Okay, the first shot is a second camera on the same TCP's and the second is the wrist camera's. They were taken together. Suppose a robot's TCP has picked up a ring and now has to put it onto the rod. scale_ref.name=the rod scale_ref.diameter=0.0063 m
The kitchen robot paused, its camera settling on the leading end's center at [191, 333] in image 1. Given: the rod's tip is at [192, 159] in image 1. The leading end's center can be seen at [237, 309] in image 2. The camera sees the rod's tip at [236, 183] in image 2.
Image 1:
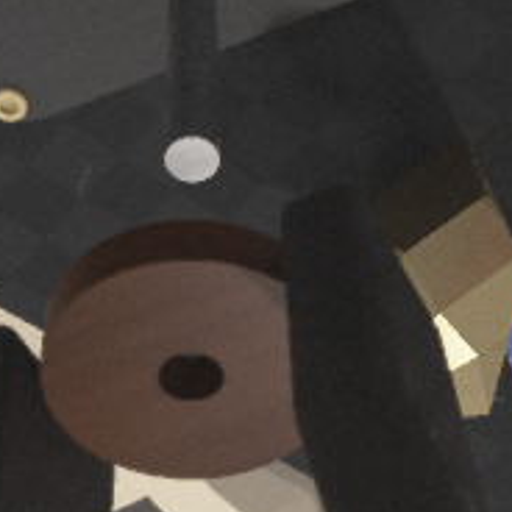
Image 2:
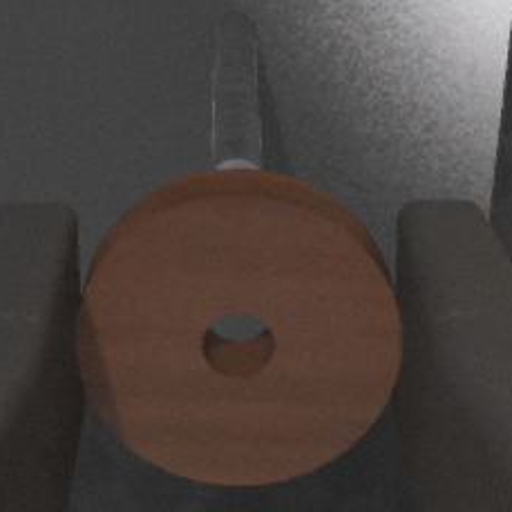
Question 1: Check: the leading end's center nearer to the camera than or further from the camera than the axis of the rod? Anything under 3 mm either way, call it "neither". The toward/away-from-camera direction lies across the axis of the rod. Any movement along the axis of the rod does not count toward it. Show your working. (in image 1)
Image 1: leading end at [191, 333], rod at [192, 159]
Image 2: leading end at [237, 309], rod at [236, 183]
Let g be the gap along the axis, d the offset away from image 1's camera, and s the offset to the right in image 1
s ≈ 0.1 mm
In image 1 it looks 17.5 mm out along the axis: 0.59 g + 0.81 d = 17.5
In image 2 it looks 12.1 mm out along the axis: 0.41 g - 0.8 d - 0.43 s = 12.1
Solving: g = 29.6 mm, d = 0.0 mm
Answer: neither
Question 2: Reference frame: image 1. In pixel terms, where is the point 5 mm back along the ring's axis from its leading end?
[191, 366]
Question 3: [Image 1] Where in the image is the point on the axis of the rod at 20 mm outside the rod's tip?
[191, 272]
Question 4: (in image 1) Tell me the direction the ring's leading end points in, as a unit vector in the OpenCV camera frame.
[0.00, -0.70, 0.72]
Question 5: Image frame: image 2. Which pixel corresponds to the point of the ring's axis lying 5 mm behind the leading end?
[238, 337]
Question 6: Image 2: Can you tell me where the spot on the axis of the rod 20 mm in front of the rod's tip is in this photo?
[237, 264]
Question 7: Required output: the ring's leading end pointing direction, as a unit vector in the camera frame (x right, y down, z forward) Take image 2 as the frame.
[0.02, -0.27, 0.96]
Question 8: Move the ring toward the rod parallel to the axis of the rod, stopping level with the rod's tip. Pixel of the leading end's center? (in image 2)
[236, 182]
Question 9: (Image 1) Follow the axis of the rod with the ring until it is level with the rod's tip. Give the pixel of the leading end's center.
[192, 160]
